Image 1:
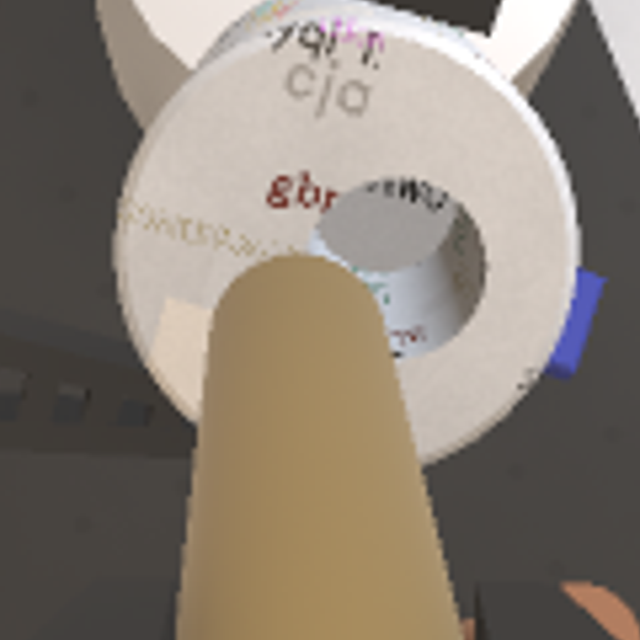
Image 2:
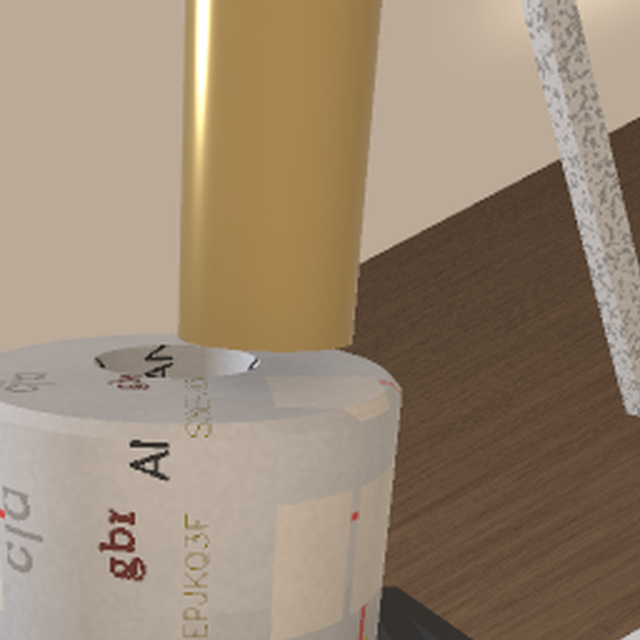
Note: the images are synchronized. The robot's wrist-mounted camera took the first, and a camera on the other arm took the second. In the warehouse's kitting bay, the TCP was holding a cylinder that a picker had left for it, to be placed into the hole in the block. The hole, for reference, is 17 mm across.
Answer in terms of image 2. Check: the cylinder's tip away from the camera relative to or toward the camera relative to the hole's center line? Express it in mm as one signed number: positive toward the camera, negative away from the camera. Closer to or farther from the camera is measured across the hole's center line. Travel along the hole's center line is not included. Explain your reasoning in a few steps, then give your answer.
Leading end at (264, 338), hole at (176, 360)
Gap along the axis ≈ 3.5 mm
Pushed straight in, it lands at (262, 375)
Its miss has a component of 13.6 px toward the camera
Scale that way ≈ 2.07 px/mm
Offset = 13.6 / 2.07 = 6.6 mm
Answer: 6.6
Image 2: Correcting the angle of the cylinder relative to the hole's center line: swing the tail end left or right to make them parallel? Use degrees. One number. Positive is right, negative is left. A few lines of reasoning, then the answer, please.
Leading end at (264, 338)
20 mm back along its center line: (277, 102)
If it were straight, that would be at (275, 102)
The difference has a component of 2.5 px right
At about 11.6 px/mm, that's 2.5 / 11.6 = 0.2 mm
Its tail end leans asin(0.2 / 20) = 1° that way, so its leading end points left
Answer: -1
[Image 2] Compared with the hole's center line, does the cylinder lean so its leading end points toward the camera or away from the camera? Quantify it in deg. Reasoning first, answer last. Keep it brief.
If it were straight, the cylinder would be seen about 80° from end-on
It's seen about 82° from end-on
Its tail end leans 82 - 80 = 2° away from the camera, so its leading end points toward the camera
Answer: toward, 2°
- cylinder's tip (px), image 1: (297, 341)
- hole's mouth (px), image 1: (395, 270)
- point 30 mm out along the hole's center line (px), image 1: (406, 336)
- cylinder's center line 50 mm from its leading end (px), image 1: (308, 506)
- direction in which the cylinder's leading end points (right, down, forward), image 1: [0.01, -0.33, 0.94]
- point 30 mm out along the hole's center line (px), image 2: (179, 24)
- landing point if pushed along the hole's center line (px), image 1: (298, 333)
